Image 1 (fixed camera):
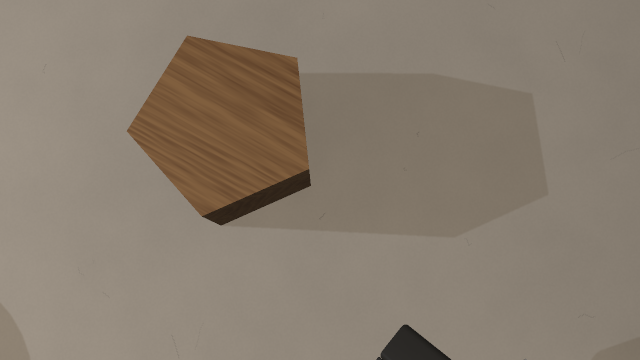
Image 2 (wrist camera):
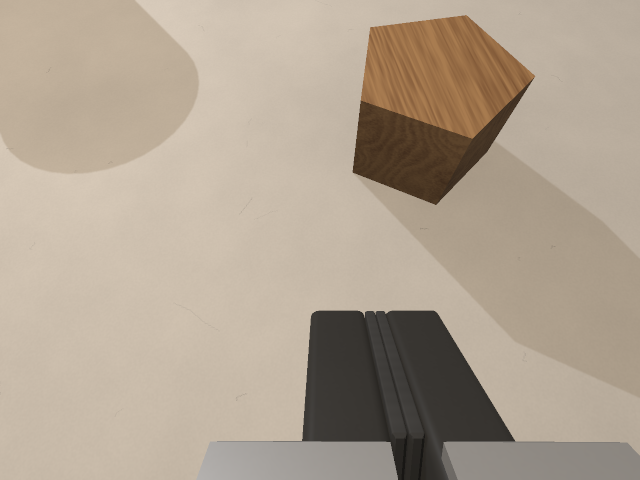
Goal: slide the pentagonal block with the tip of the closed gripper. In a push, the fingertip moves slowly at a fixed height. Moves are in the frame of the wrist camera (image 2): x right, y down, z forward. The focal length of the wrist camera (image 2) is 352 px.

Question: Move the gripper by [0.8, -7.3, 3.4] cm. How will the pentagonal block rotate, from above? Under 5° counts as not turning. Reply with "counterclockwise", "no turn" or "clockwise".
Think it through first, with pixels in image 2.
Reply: The push goes from [373, 342] to [380, 89].
In image 2, it goes mostly up.
The center of mass is at [425, 111]. Projected to the push's height, it's at [435, 80].
The push's line passes left of the center of mass.
Pushing up, left of the center of mass, turns it clockwise.
Answer: clockwise

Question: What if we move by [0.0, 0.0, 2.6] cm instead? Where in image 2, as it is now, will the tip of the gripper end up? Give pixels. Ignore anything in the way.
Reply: [360, 317]
